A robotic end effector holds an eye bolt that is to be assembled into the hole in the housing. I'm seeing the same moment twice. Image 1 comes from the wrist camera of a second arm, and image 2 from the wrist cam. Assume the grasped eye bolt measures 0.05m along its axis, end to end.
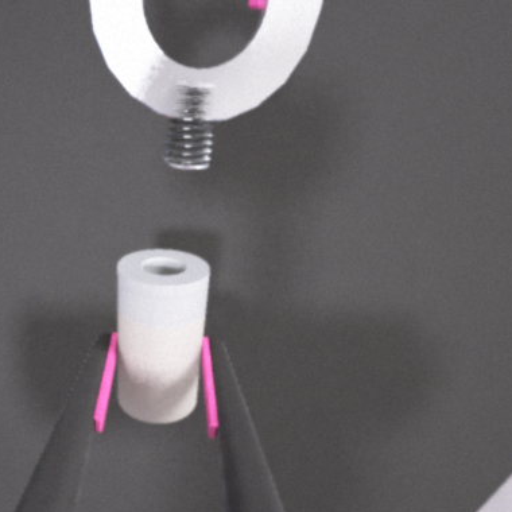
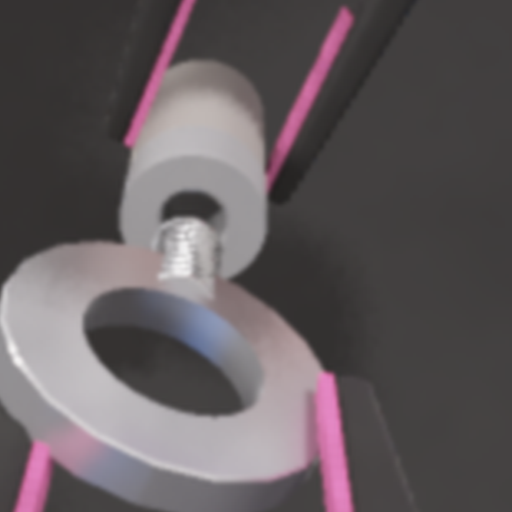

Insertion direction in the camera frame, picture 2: [0.02, -0.55, 0.83]
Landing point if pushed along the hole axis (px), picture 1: (178, 282)
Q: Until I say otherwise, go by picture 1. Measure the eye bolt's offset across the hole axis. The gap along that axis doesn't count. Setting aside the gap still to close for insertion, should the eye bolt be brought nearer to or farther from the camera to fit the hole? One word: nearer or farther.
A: farther
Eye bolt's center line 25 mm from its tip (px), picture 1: (200, 26)
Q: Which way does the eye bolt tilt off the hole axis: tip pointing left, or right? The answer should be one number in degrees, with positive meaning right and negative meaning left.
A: -2
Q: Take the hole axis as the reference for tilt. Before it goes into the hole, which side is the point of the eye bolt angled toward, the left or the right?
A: It's angled toward the left.
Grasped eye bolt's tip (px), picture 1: (186, 165)
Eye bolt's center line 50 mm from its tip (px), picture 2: (146, 483)
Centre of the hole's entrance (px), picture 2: (193, 222)
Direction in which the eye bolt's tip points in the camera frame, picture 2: [0.06, -0.55, 0.84]
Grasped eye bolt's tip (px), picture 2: (187, 247)
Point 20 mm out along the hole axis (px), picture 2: (188, 284)
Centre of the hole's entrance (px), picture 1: (163, 266)
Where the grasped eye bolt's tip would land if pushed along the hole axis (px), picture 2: (194, 163)
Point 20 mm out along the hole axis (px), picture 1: (167, 189)
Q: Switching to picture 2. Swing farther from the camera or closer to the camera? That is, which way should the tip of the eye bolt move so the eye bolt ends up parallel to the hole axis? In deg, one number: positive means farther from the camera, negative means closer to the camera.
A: 0
